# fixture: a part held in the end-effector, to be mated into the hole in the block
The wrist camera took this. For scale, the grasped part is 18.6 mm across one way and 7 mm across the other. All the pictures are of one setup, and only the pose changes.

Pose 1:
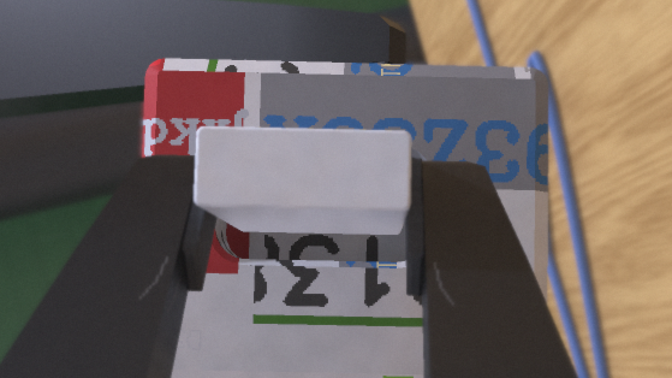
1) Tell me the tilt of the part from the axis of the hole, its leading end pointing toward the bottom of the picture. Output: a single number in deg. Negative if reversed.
0
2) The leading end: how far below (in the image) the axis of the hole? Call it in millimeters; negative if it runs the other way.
0.0
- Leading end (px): (320, 203)
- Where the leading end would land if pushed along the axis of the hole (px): (321, 204)

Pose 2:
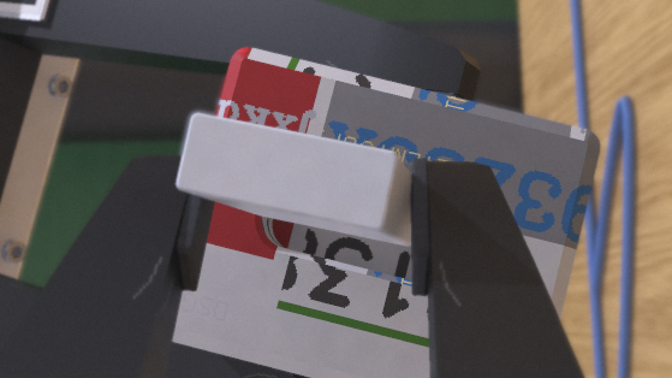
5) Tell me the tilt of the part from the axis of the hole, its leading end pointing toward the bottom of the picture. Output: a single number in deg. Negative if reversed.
0
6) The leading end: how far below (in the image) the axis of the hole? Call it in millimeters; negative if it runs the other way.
-0.6
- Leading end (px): (339, 201)
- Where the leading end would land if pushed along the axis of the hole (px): (345, 208)

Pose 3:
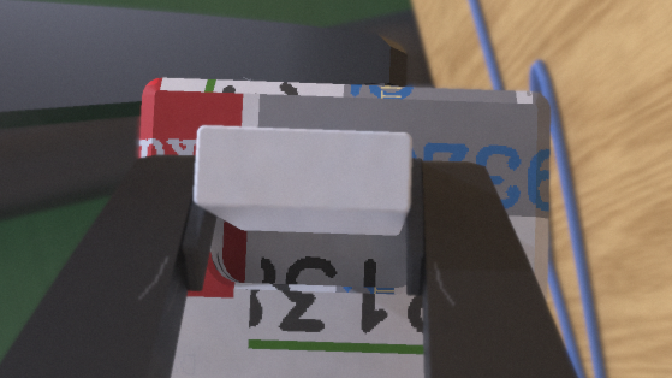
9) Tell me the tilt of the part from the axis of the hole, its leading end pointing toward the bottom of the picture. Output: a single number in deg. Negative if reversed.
0
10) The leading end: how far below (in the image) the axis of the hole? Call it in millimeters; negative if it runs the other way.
-3.0
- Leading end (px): (320, 202)
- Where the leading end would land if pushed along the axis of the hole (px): (320, 202)

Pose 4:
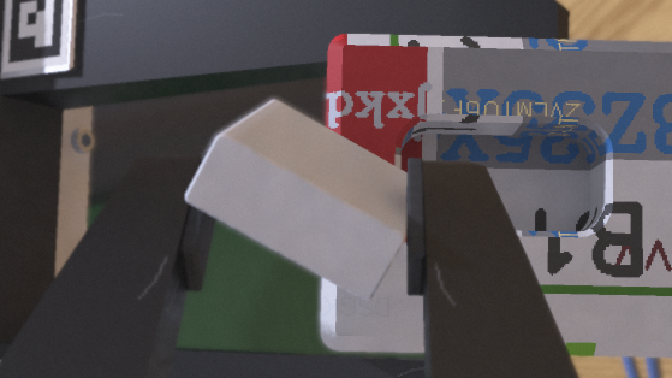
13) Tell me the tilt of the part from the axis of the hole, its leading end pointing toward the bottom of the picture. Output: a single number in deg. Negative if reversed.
-17
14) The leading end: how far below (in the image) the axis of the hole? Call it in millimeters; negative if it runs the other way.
-0.8
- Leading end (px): (329, 163)
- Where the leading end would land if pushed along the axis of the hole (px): (330, 168)

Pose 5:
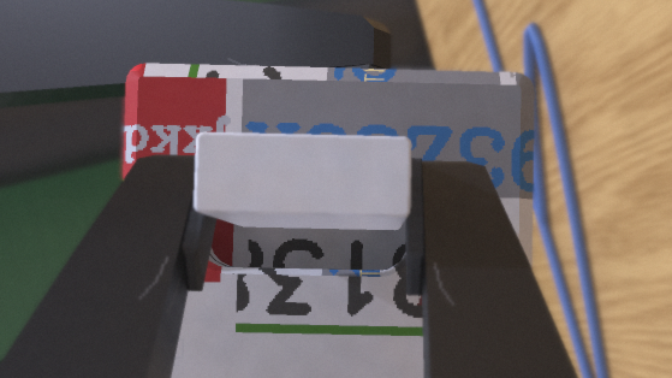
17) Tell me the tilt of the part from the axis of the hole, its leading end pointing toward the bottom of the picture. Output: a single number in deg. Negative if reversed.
0
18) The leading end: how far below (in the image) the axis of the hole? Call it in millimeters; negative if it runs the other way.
-1.6
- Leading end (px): (320, 198)
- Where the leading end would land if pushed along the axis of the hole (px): (321, 198)

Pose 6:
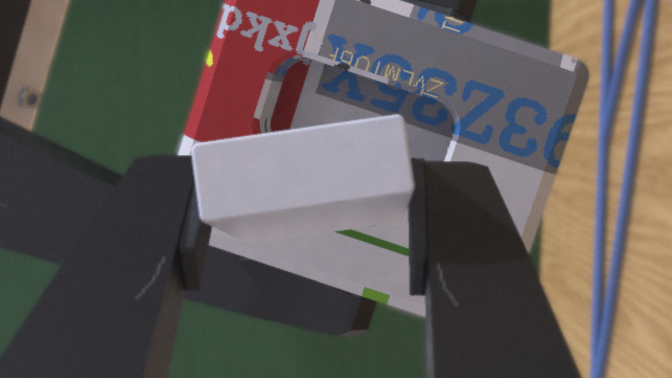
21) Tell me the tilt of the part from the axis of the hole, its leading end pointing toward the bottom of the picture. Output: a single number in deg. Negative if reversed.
11
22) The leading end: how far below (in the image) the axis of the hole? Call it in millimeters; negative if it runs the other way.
8.4
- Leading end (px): (320, 203)
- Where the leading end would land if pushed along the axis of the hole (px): (335, 191)

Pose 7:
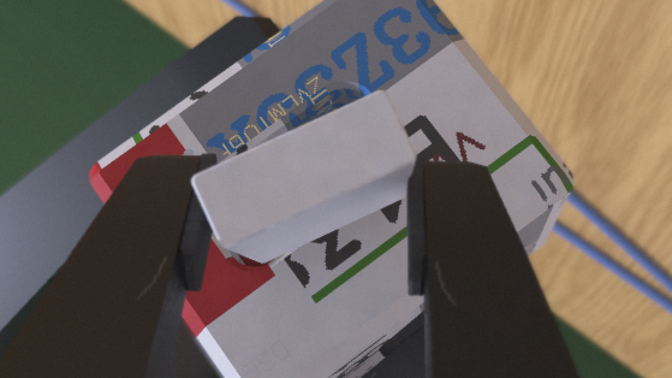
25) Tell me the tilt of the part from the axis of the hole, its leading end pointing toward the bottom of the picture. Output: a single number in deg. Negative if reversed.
-6
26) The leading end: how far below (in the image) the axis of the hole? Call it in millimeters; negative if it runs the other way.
4.7
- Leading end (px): (321, 203)
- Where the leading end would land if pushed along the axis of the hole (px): (327, 212)

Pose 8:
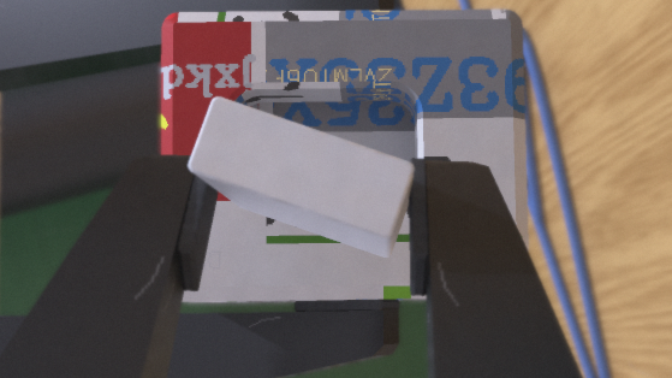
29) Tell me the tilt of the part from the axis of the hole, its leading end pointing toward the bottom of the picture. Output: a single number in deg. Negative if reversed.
0
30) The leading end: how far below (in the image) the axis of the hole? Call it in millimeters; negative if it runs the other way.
10.4
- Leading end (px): (323, 204)
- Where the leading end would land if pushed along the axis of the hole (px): (328, 216)
